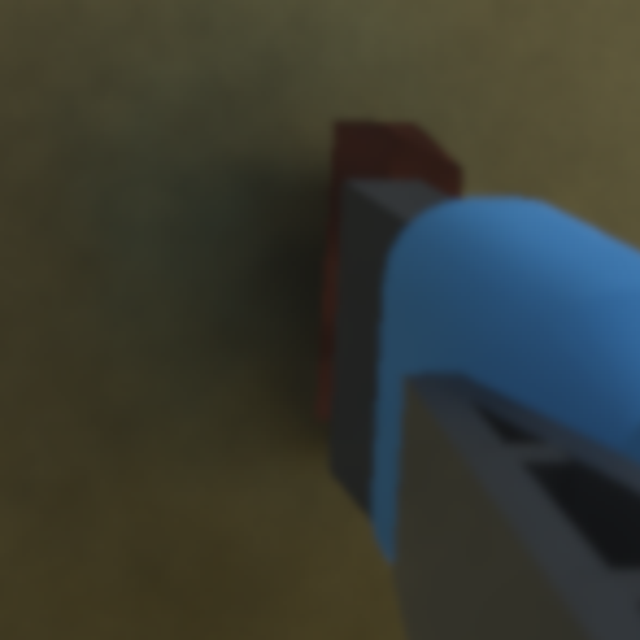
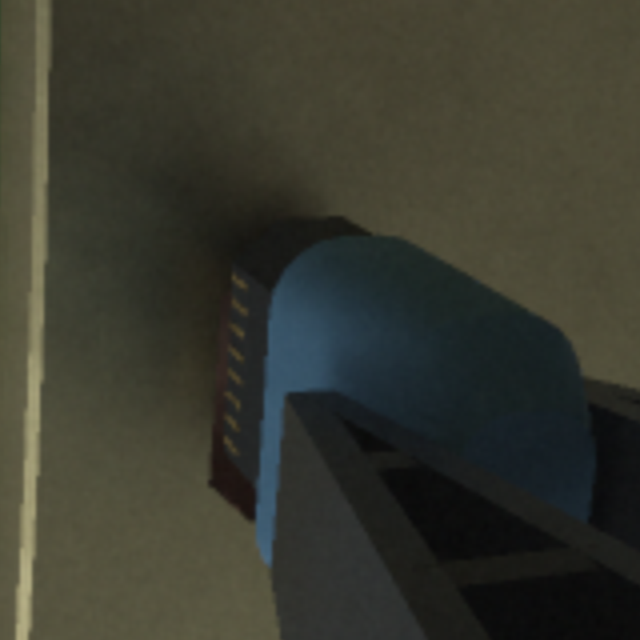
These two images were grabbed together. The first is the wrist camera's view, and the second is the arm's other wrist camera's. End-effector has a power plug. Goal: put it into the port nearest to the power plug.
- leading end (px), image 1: (396, 326)
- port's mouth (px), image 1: (390, 272)
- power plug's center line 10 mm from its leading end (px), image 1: (449, 369)
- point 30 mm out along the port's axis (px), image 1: (575, 409)
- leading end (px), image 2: (281, 353)
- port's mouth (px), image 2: (271, 390)
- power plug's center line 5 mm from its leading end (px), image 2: (302, 372)
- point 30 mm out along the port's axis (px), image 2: (414, 529)
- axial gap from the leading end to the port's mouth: 1.7 mm
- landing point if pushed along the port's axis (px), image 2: (274, 347)
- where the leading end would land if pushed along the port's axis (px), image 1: (388, 319)
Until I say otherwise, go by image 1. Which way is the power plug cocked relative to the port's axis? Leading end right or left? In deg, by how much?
0°
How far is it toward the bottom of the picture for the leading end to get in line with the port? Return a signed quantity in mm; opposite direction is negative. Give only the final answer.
-3.6
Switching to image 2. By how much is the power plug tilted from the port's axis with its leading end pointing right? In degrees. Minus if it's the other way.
0
